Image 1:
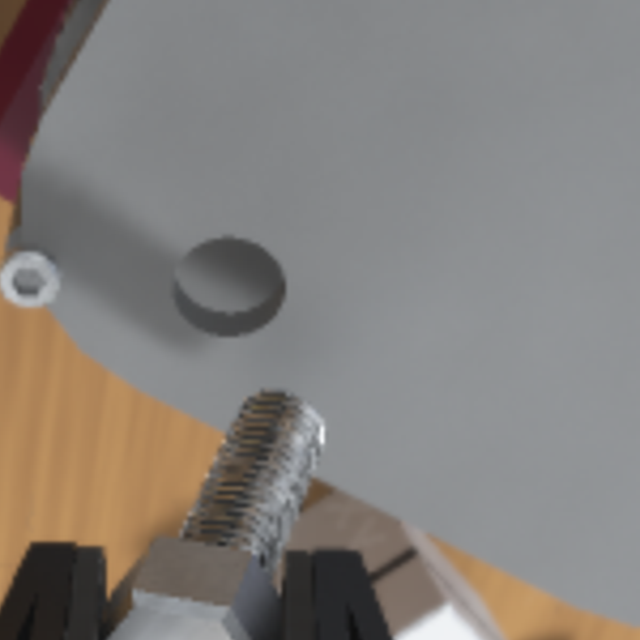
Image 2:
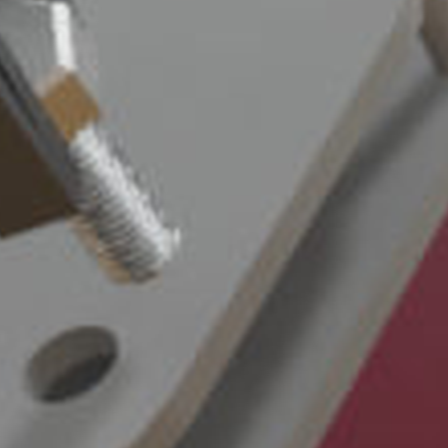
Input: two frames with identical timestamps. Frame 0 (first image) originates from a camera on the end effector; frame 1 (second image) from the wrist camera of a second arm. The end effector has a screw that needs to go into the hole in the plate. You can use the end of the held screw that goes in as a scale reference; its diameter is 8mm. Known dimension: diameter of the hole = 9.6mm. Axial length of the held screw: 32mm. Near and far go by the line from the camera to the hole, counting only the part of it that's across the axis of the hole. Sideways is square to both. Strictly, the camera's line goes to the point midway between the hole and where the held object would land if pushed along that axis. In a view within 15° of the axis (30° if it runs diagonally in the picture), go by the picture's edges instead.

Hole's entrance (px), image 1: (228, 288)
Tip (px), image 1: (281, 426)
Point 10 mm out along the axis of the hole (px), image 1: (226, 350)
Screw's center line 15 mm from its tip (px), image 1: (236, 532)
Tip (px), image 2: (140, 250)
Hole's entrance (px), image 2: (70, 364)
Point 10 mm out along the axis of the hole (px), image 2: (22, 290)
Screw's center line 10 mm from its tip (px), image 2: (97, 192)
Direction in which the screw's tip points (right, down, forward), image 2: [0.20, 0.55, 0.81]
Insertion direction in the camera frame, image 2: [0.27, 0.71, 0.65]
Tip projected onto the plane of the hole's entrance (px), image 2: (168, 297)
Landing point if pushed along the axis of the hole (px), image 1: (280, 386)

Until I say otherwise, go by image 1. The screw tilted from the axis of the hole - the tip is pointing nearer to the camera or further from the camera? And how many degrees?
1° nearer

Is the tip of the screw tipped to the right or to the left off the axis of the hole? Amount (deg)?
14° right

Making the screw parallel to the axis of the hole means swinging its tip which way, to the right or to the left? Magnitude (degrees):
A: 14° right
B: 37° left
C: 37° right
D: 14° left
D

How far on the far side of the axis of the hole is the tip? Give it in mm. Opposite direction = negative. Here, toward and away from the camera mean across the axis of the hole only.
9.7

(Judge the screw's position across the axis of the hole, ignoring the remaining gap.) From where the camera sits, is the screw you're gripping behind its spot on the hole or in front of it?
Behind

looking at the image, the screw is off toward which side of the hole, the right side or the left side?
the right side

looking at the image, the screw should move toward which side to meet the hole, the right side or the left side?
the left side
